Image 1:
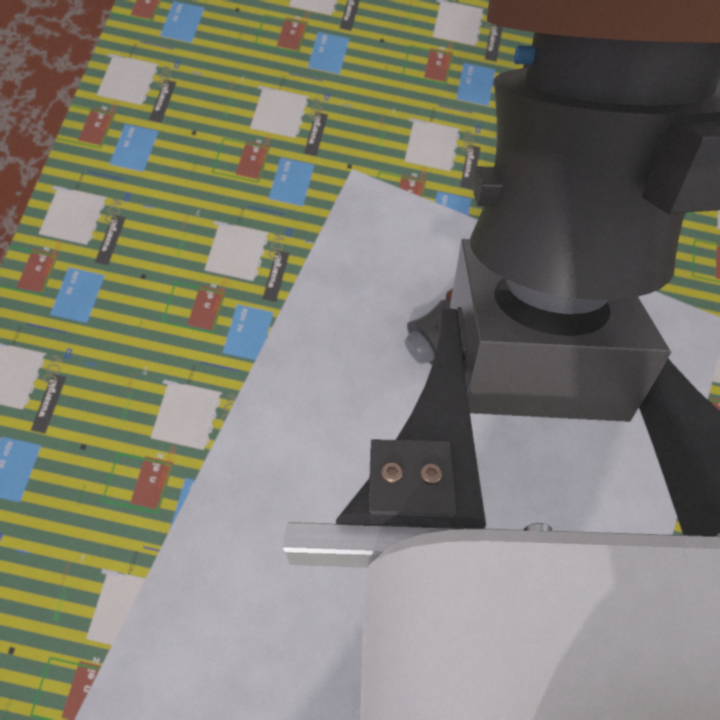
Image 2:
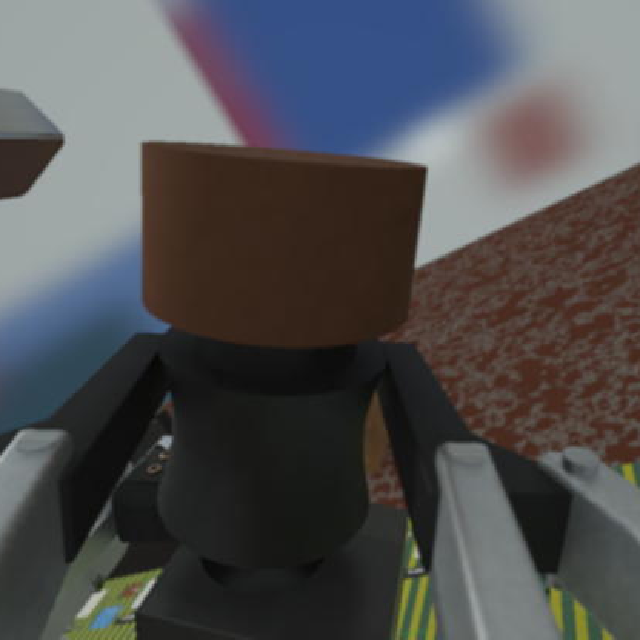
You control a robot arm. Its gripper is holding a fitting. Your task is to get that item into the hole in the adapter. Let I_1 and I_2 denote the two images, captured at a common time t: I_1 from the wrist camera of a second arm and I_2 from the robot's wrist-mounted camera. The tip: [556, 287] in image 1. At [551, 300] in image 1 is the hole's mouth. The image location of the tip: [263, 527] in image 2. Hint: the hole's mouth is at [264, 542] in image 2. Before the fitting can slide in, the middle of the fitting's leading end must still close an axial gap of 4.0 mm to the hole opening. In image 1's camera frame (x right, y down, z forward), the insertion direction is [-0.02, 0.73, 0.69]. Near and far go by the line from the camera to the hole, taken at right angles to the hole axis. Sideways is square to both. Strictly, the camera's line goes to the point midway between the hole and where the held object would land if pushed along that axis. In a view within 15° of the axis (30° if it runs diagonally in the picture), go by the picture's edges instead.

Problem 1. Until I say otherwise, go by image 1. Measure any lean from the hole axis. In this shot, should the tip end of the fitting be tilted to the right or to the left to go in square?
It should be tilted to the left.
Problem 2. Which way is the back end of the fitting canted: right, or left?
It's canted left.
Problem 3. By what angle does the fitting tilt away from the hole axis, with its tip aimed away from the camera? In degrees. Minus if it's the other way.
-3
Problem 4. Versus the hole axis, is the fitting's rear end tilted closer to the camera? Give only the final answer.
no
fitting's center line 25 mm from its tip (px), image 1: [585, 186]
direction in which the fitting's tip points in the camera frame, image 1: [0.00, 0.77, 0.64]
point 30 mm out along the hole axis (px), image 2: [263, 423]
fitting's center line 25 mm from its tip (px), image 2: [270, 427]
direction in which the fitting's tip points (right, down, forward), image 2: [-0.08, 0.96, 0.25]
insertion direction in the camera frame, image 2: [-0.02, 0.97, 0.26]
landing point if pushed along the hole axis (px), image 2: [263, 542]
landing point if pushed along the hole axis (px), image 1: [551, 300]
